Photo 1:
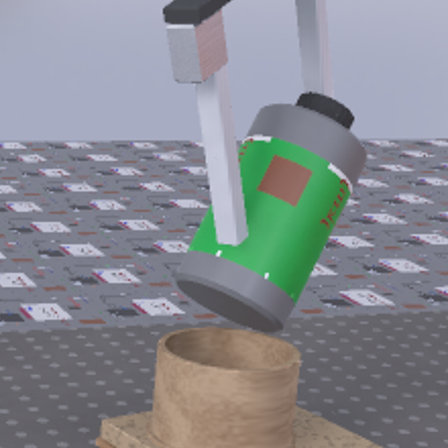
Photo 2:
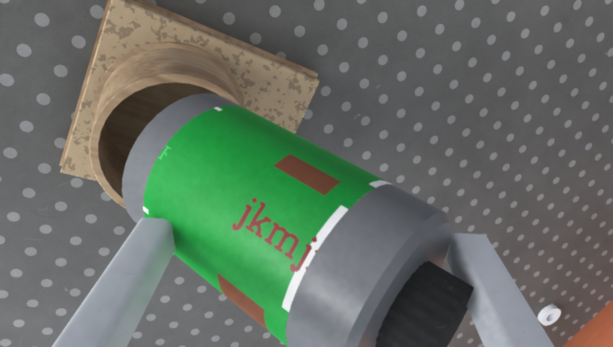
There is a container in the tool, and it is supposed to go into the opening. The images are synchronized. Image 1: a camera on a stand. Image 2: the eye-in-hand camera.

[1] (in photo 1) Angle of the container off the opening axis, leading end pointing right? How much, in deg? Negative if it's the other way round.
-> -21
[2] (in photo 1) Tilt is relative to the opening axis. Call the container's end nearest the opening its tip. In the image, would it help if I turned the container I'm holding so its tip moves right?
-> Yes
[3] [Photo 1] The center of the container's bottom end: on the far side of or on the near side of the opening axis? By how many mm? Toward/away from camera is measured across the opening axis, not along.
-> 4 mm to the far side
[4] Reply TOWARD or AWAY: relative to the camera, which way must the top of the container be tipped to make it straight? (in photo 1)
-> TOWARD
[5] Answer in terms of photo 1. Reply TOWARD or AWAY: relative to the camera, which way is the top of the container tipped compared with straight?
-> AWAY
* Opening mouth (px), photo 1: [228, 348]
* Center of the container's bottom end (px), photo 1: [226, 306]
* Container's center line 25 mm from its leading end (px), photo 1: [252, 253]
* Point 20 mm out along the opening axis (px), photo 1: [233, 301]
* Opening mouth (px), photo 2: [177, 153]
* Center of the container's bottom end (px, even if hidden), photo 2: [186, 162]
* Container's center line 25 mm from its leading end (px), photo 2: [239, 197]
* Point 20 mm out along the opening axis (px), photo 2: [181, 179]
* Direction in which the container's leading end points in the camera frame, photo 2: [-0.76, -0.43, 0.48]
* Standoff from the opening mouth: 16 mm
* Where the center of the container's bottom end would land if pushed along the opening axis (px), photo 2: [183, 142]
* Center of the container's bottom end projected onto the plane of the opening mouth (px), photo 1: [222, 344]
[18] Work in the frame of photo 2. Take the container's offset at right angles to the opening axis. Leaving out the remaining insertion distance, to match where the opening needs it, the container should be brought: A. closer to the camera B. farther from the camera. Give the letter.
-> B
